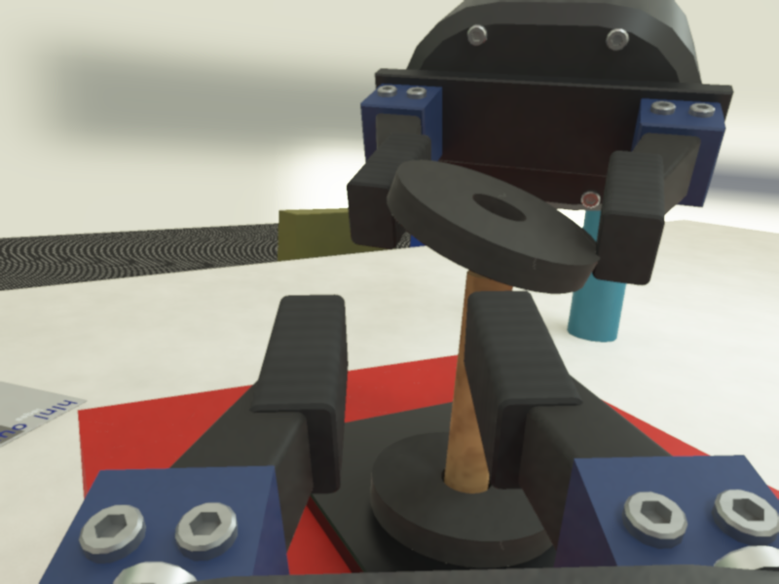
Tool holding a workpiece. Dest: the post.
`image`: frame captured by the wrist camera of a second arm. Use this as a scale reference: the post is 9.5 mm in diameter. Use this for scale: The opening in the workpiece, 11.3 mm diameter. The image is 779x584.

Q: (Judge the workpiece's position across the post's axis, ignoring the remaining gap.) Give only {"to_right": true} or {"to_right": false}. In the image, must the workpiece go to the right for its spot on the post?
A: {"to_right": true}
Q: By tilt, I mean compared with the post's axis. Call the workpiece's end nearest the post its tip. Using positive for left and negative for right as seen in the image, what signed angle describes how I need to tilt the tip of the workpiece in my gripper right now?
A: -17.9°
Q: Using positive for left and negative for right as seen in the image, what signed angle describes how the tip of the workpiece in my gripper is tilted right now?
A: 17.9°
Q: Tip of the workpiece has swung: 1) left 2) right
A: 1
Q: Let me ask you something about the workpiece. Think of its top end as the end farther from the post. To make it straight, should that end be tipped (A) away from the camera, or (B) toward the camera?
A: A
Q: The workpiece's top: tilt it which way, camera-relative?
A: Away from the camera.
